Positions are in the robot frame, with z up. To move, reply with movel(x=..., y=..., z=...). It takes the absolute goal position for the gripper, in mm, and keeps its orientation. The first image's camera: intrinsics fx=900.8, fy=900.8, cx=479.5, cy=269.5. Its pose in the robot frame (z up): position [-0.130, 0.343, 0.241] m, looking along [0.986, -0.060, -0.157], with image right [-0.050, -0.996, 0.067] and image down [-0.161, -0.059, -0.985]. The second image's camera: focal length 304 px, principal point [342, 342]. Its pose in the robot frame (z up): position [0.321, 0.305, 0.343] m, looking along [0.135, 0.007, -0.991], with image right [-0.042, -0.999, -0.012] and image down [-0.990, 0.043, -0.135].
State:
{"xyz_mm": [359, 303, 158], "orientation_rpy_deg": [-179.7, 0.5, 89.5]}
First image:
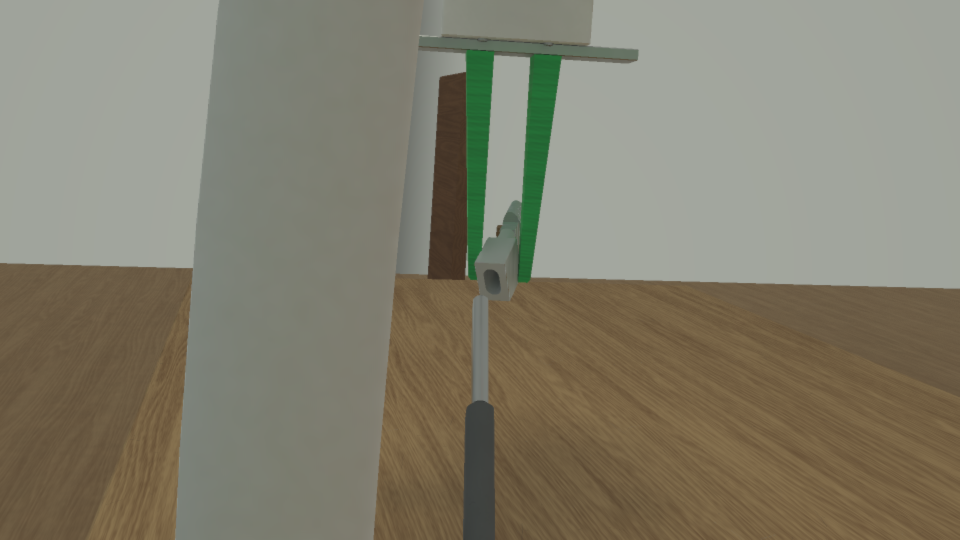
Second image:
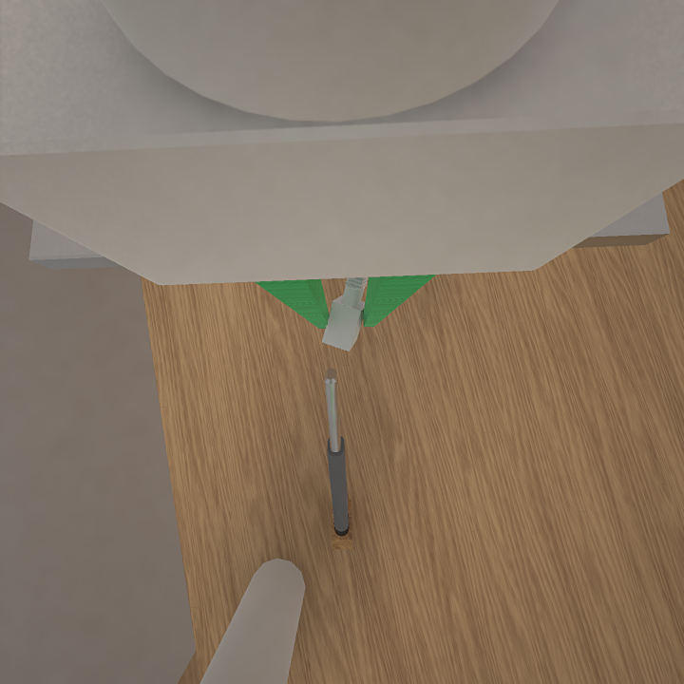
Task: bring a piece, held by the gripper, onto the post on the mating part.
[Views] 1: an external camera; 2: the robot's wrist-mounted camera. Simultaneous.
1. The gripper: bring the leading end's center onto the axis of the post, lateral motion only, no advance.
movel(x=355, y=310, z=163)
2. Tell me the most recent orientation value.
[-179.7, 0.5, 89.5]
